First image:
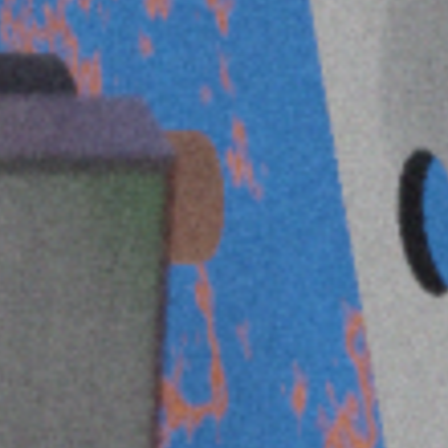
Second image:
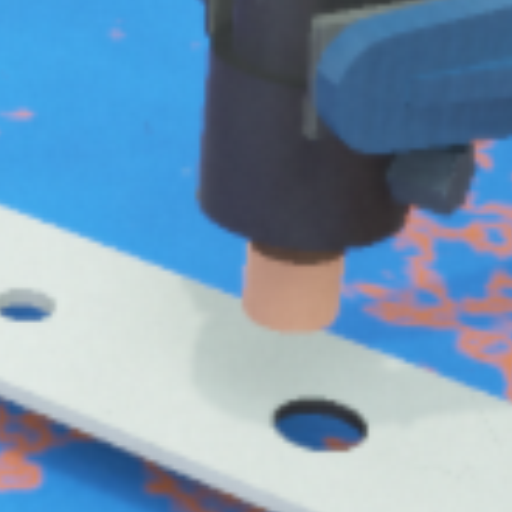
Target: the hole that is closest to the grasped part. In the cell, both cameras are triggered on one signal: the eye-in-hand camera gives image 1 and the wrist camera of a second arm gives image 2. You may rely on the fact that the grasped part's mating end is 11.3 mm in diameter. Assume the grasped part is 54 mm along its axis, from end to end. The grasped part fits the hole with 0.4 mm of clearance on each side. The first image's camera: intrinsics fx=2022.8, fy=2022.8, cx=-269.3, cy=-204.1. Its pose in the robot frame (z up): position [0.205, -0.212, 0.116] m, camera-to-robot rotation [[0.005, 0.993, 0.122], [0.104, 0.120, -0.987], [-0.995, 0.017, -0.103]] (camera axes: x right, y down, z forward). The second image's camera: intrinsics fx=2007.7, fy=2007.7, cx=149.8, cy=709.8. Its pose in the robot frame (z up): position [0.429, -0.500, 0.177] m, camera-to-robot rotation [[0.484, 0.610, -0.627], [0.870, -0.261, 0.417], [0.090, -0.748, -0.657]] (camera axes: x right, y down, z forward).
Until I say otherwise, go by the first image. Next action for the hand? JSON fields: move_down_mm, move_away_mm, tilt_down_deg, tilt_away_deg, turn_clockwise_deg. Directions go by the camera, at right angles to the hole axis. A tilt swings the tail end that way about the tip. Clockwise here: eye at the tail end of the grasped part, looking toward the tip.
{"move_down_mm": 2.8, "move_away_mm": -6.3, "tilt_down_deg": 3, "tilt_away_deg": 1, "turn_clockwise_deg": 0}
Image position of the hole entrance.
(428, 222)
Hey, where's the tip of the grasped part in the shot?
(202, 196)
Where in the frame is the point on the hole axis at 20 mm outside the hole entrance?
(195, 231)
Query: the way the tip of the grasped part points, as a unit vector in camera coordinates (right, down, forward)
[0.99, 0.04, 0.11]
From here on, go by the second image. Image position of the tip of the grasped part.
(289, 311)
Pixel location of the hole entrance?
(320, 424)
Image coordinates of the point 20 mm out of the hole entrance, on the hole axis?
(344, 281)
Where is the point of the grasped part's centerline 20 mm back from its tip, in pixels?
(308, 148)
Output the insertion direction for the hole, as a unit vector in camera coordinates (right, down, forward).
[-0.09, 0.75, 0.66]
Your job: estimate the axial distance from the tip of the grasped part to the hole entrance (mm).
17.1 mm
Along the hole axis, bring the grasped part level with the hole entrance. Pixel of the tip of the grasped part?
(270, 433)
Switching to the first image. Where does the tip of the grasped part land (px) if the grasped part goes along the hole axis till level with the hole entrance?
(393, 189)
